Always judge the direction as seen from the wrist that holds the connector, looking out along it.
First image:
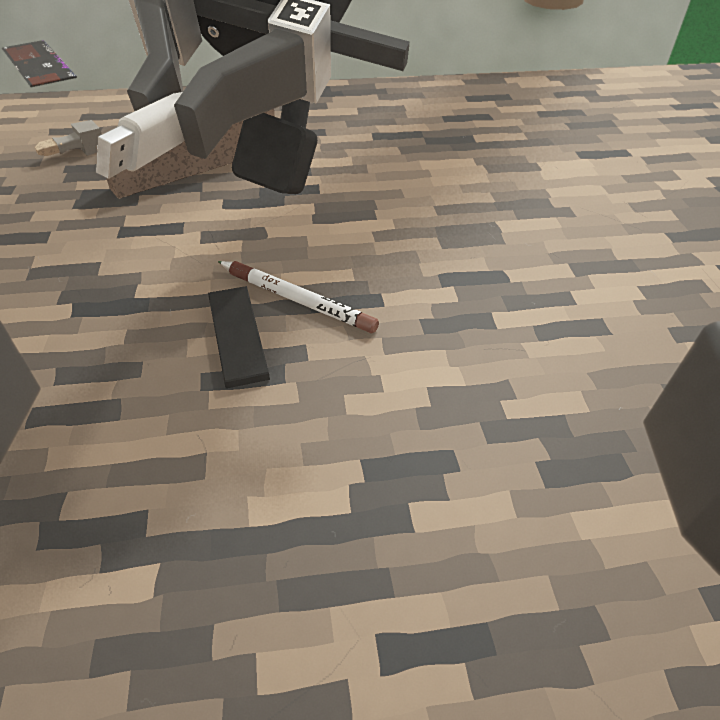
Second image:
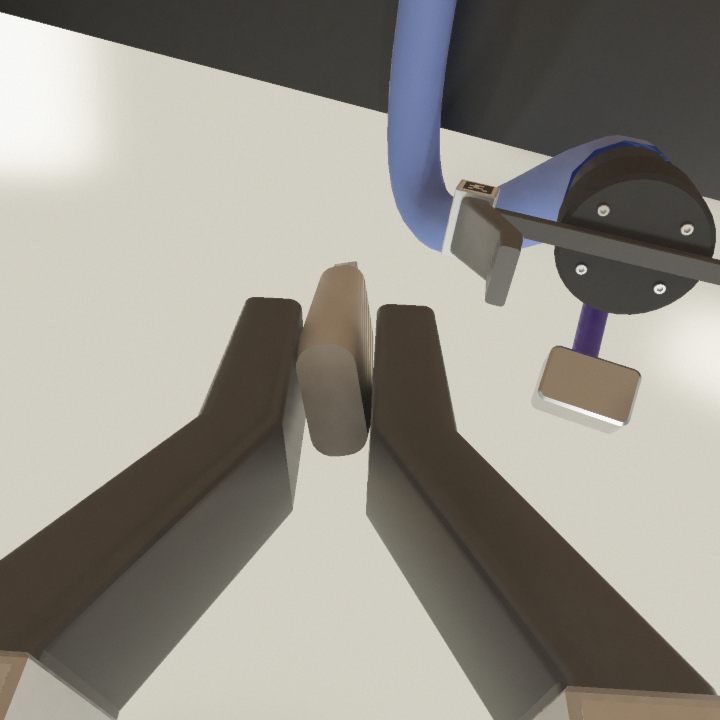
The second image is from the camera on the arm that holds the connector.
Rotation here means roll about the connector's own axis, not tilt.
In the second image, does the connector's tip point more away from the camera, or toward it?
away
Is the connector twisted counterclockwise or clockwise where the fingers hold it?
counterclockwise
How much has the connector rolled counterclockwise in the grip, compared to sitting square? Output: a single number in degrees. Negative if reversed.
11
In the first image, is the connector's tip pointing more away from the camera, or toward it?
toward
